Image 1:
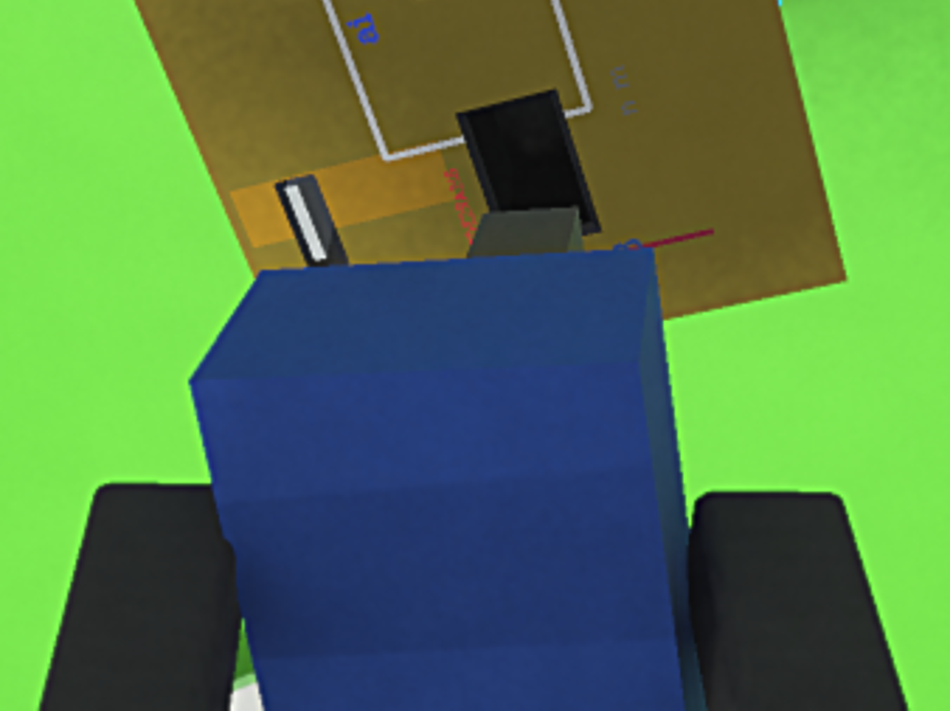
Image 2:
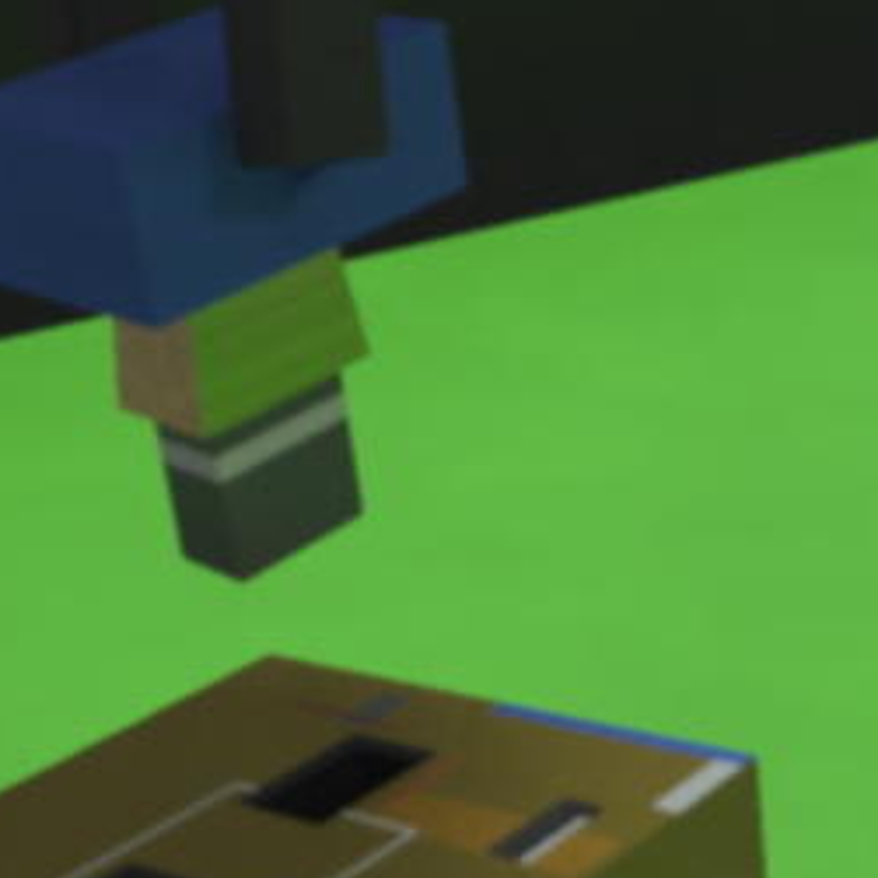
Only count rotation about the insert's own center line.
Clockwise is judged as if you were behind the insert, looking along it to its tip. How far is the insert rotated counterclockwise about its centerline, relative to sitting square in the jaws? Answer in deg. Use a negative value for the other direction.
+10
